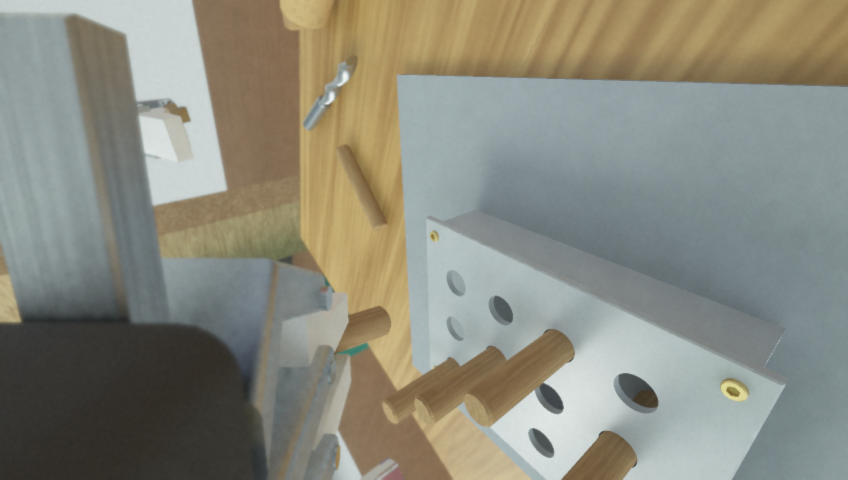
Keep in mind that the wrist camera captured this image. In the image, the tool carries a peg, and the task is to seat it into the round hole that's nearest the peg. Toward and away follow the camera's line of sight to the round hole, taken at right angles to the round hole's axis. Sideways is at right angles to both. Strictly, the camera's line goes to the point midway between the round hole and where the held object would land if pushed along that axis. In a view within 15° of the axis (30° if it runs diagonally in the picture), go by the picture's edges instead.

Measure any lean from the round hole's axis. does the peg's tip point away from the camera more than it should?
yes
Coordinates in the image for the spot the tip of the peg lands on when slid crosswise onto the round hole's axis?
(383, 318)
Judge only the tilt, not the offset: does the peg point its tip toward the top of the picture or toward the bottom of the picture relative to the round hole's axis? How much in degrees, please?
Down, 6.5°
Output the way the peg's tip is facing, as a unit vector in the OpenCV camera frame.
[0.76, -0.14, 0.64]
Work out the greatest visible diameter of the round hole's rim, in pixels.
29 px
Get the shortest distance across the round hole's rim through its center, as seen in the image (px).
16 px
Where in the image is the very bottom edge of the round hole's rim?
(462, 296)
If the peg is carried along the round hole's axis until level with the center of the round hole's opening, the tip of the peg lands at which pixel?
(455, 284)
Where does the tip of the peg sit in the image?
(383, 319)
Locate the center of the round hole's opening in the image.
(455, 283)
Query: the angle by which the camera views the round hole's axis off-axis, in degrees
55.0°
